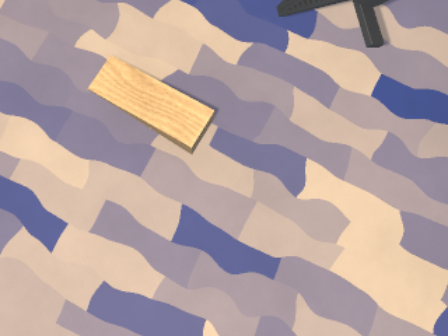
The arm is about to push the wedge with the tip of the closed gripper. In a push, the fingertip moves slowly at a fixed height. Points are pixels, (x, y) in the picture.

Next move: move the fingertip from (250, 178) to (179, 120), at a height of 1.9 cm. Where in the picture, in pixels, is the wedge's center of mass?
(164, 110)

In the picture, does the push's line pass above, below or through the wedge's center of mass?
Through it

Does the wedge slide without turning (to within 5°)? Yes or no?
Yes
